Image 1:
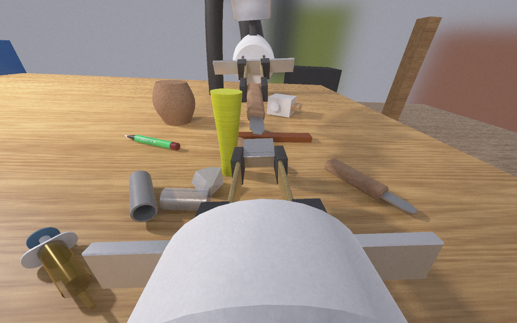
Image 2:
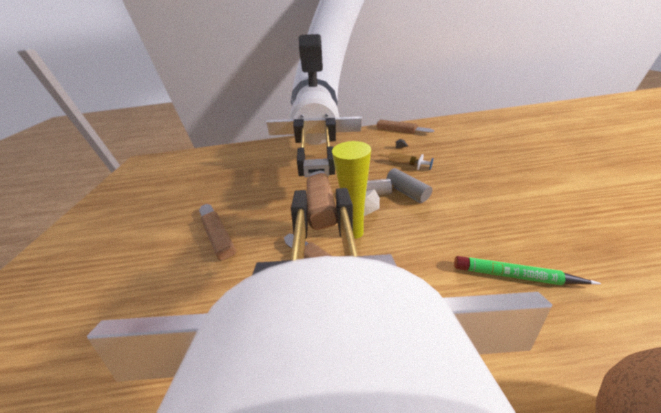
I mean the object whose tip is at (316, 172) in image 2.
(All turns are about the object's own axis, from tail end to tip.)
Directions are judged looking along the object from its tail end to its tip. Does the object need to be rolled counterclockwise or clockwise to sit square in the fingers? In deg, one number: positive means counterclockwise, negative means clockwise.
-13

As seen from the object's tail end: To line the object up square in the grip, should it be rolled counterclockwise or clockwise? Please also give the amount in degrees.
13° clockwise

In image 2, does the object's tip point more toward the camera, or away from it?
Away

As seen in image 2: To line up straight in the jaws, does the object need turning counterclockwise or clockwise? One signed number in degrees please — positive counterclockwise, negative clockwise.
-13
